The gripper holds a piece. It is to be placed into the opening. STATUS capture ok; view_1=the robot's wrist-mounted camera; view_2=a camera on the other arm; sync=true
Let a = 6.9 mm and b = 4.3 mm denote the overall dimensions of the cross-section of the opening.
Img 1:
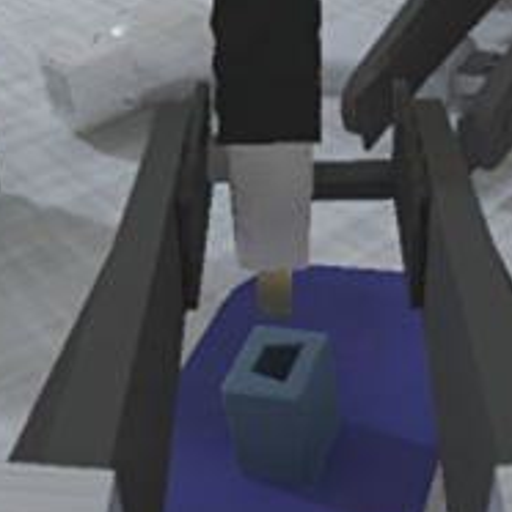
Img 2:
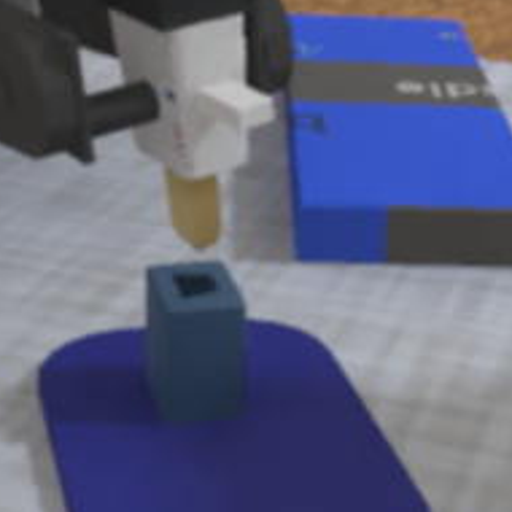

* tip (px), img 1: [275, 307]
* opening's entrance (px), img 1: [276, 359]
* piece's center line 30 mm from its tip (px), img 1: [269, 80]
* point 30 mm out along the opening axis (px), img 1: [240, 141]
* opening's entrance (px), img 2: [194, 283]
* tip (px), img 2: [200, 242]
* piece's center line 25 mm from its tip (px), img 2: [175, 23]
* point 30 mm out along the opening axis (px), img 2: [196, 26]
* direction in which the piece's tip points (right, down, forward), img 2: [0.05, 0.86, 0.51]
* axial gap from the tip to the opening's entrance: 0.0062 m
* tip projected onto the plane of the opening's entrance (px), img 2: [200, 292]
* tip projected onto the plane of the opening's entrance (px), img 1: [282, 346]

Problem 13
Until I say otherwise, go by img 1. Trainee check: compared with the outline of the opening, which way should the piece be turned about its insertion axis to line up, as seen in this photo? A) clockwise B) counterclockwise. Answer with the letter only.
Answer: A

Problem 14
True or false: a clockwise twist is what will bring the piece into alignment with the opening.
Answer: True

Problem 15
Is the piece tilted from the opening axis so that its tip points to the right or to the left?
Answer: left

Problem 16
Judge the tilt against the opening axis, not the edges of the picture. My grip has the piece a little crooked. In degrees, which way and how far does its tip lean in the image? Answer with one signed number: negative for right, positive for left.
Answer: 6°

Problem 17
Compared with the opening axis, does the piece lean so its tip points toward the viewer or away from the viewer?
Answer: away

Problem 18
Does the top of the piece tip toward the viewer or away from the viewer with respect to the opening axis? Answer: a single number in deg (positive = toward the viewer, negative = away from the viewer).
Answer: 3

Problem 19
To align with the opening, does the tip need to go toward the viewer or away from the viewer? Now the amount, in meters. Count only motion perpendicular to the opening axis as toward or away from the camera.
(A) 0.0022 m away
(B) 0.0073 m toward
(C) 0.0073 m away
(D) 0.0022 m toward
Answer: D
